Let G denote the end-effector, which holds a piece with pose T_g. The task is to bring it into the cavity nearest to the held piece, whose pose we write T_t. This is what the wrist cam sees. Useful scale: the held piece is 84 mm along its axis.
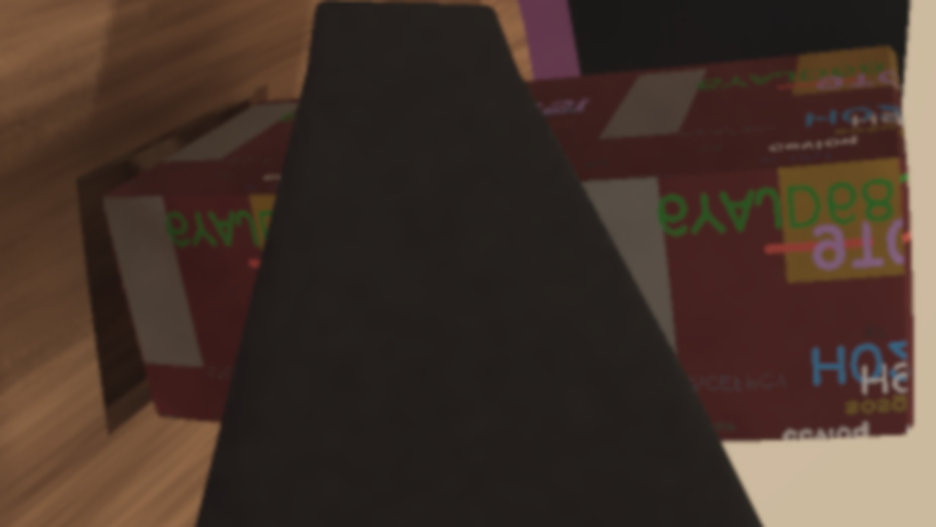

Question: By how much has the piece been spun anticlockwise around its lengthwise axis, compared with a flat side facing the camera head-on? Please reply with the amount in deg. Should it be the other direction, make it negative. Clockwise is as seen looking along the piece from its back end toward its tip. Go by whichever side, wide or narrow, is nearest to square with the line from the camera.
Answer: 23
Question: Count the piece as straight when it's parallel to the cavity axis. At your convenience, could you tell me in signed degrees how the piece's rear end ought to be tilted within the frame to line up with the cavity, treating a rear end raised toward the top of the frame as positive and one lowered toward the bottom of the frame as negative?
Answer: -8°
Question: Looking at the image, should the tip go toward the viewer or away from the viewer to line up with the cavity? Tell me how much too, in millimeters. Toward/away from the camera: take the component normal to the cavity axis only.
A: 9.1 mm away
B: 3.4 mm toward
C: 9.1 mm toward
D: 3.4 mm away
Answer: D
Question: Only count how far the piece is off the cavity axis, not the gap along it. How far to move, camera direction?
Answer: 3.4 mm away from the camera.
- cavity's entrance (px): (192, 247)
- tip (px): (207, 248)
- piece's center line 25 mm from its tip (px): (388, 247)
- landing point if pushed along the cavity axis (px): (179, 242)
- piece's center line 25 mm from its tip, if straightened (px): (389, 278)
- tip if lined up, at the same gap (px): (220, 252)
